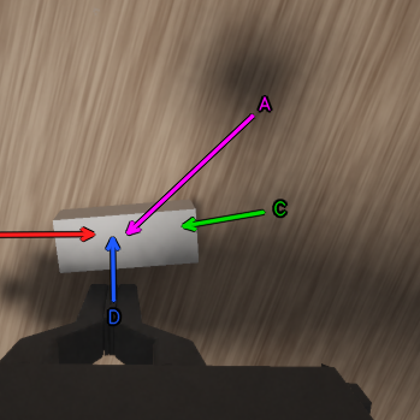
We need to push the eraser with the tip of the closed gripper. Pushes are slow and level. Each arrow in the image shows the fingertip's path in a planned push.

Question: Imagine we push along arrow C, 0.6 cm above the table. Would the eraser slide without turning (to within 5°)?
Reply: Yes.
